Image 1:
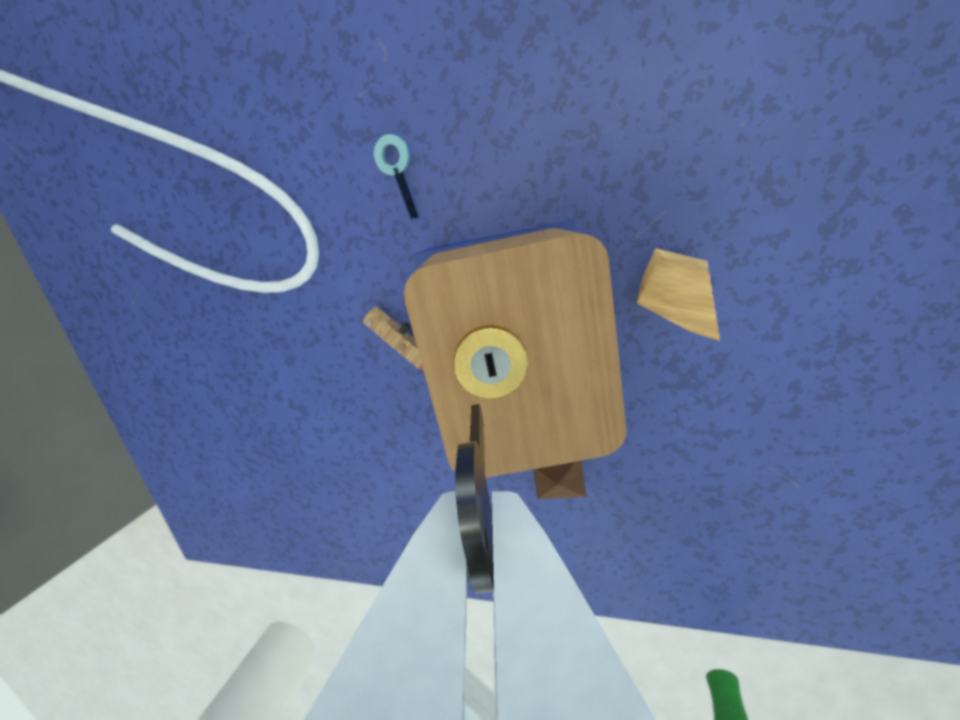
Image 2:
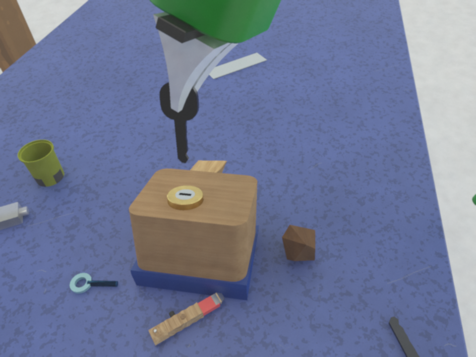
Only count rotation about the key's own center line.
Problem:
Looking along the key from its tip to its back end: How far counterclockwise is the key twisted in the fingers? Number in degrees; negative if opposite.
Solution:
-10.1
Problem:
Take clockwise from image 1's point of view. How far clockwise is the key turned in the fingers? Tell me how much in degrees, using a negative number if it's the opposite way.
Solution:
-10.1
